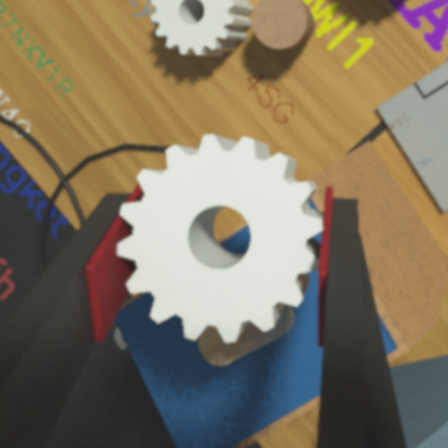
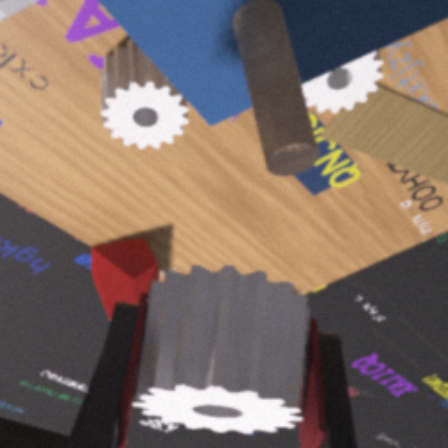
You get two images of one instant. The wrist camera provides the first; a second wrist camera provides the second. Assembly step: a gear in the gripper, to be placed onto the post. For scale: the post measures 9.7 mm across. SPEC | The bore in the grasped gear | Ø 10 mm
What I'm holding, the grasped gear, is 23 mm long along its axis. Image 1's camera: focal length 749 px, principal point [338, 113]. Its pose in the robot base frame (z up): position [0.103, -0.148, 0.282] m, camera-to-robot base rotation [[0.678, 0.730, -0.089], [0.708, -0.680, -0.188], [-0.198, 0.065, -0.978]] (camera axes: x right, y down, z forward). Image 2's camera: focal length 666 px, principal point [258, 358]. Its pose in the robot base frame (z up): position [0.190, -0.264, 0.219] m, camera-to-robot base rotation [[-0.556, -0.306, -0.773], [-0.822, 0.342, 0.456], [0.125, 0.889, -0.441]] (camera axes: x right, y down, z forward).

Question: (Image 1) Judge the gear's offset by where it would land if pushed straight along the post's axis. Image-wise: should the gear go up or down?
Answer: Down
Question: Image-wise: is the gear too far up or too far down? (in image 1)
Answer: Too far up
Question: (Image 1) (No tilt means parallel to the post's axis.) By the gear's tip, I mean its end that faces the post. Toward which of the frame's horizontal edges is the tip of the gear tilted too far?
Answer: Toward the top edge
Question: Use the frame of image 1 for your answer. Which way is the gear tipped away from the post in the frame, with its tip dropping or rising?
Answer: rising
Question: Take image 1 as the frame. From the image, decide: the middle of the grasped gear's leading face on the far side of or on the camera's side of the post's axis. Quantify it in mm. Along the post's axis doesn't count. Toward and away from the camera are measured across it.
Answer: 18.3 mm to the camera's side
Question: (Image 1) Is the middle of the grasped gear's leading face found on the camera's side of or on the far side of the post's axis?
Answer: Camera's side
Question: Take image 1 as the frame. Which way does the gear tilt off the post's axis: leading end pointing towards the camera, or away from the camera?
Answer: Away
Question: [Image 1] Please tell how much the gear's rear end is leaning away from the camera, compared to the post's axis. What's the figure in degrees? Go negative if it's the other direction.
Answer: -16
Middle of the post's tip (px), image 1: [219, 341]
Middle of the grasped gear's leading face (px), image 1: [240, 227]
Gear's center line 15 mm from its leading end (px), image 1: [227, 233]
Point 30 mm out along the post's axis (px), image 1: [139, 377]
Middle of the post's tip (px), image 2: [292, 160]
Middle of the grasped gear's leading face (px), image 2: [229, 302]
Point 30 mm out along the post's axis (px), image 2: [332, 317]
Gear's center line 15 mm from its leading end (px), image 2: [222, 373]
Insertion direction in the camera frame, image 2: [-0.20, -0.94, 0.28]
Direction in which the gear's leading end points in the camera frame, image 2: [0.08, -0.94, 0.34]
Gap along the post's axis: 15.3 mm
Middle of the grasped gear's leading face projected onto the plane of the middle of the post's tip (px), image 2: [215, 235]
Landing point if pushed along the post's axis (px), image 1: [271, 223]
